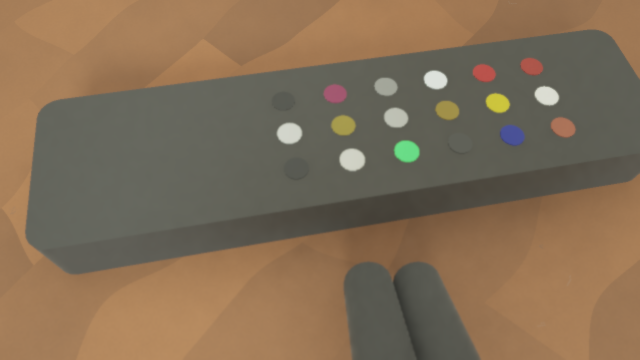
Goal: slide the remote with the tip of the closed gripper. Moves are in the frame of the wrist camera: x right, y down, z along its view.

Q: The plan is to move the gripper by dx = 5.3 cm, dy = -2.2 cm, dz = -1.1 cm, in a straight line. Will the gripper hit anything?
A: No.
